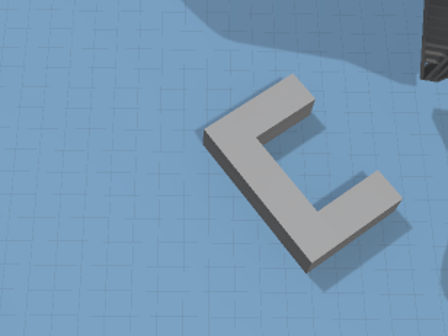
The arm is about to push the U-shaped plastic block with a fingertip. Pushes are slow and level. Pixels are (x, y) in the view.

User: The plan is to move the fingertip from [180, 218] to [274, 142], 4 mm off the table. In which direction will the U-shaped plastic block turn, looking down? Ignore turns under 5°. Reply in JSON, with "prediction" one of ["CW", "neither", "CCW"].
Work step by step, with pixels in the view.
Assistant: In the view, it goes mostly right.
The center of mass is at [290, 176].
The push's line passes above the center of mass.
Pushing right, above the center of mass, turns it clockwise.
Answer: {"prediction": "CW"}
